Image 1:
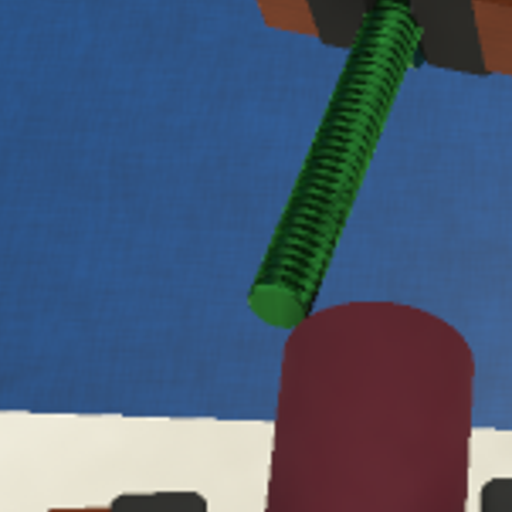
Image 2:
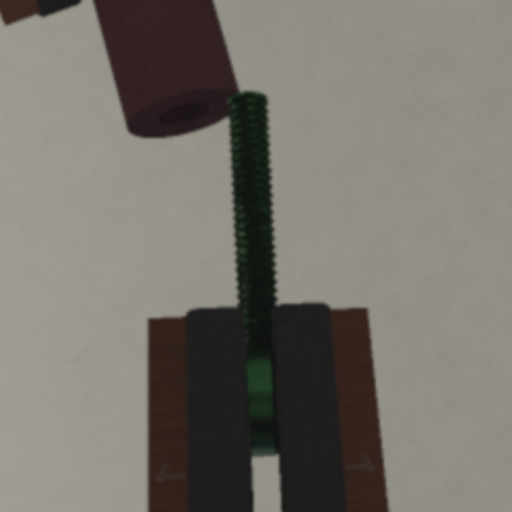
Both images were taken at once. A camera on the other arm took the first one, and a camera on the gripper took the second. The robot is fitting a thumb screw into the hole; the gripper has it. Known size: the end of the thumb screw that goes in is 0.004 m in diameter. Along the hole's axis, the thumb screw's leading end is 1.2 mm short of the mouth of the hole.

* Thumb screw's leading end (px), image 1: (277,308)
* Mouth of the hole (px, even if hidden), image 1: (378,362)
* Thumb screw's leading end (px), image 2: (247,97)
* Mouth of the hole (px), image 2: (184,114)
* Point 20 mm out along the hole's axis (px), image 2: (238,306)
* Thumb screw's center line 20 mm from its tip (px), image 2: (257,300)
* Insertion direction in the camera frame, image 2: [-0.27, -0.94, 0.23]
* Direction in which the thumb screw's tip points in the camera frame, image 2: [-0.05, -0.97, 0.25]
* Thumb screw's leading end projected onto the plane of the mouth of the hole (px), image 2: (244,86)
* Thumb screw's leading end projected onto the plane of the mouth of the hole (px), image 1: (275,324)

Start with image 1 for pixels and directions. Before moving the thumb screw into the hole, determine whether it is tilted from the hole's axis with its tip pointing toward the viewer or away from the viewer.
Away

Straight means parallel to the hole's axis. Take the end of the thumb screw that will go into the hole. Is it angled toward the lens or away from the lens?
Away from the lens

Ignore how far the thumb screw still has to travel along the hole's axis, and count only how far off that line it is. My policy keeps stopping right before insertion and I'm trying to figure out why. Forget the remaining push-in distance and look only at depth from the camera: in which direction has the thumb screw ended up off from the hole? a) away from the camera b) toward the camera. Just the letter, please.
b

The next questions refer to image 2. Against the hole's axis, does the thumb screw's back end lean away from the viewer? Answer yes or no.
No

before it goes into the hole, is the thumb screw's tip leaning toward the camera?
no
